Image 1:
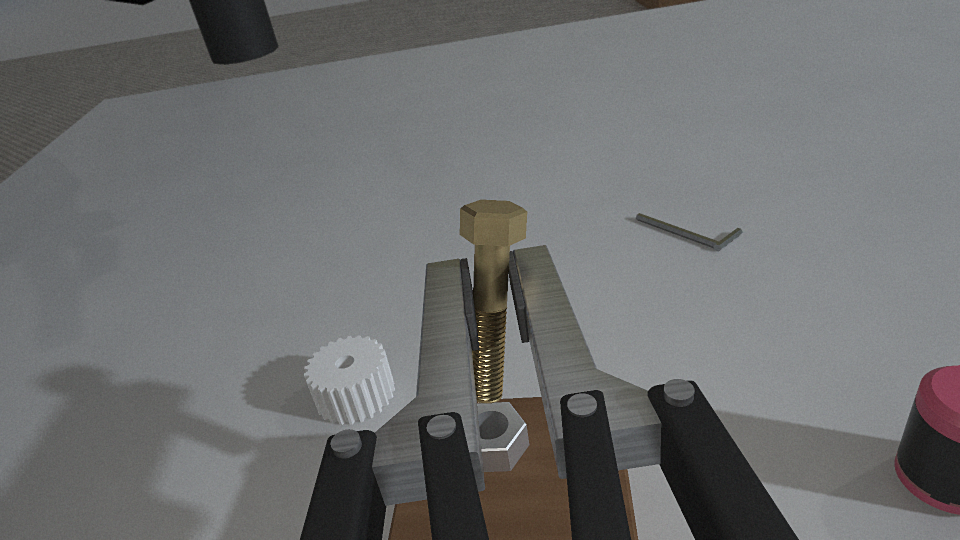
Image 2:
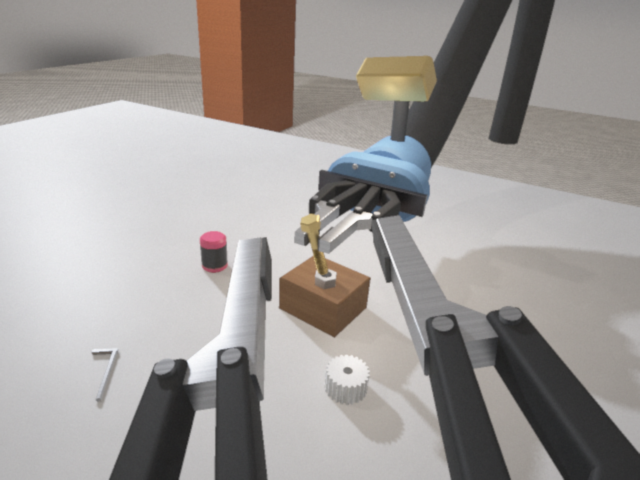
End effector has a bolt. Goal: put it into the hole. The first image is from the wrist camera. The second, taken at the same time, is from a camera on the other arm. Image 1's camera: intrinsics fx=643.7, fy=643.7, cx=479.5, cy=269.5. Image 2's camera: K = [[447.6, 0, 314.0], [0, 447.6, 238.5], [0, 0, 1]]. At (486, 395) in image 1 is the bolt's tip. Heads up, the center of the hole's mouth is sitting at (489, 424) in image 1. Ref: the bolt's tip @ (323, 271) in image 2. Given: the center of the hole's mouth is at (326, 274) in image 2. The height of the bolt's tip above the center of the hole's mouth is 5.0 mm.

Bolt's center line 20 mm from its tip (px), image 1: (489, 319)
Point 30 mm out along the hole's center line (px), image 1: (471, 326)
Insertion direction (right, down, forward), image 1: [0.14, 0.82, 0.55]
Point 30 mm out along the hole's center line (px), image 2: (328, 238)
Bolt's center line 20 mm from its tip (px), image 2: (317, 250)
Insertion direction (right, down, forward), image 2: [-0.05, 0.87, 0.49]
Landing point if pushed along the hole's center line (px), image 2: (322, 277)
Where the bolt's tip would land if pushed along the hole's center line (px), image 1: (488, 410)

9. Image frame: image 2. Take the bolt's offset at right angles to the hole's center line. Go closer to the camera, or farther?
Farther.

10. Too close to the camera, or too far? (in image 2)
Too close.

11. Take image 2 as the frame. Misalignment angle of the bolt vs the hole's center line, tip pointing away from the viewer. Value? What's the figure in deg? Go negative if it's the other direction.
+7.1

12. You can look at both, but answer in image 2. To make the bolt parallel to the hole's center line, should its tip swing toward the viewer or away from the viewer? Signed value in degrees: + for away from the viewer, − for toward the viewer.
-7.1
